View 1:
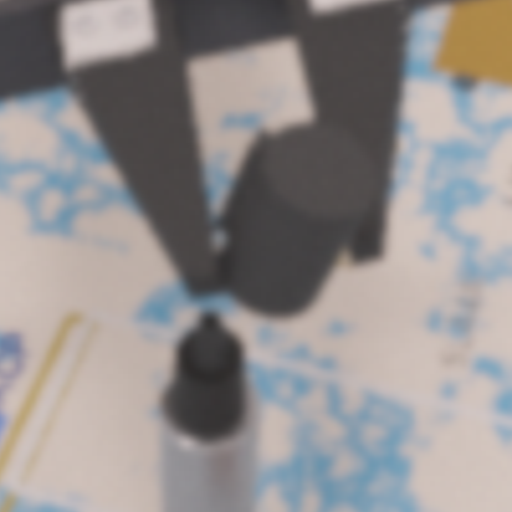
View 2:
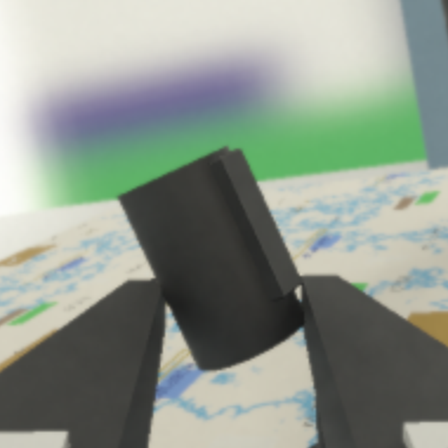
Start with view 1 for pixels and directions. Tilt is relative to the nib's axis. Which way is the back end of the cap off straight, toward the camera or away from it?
Toward the camera, by 4°.

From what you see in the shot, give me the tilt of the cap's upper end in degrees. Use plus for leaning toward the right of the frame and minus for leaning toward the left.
14°

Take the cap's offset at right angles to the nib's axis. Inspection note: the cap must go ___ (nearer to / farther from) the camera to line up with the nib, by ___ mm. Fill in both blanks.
Nearer to, 1.5 mm

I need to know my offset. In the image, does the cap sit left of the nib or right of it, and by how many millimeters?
Right of it, 10.1 mm

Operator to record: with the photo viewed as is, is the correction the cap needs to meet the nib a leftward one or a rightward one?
Leftward
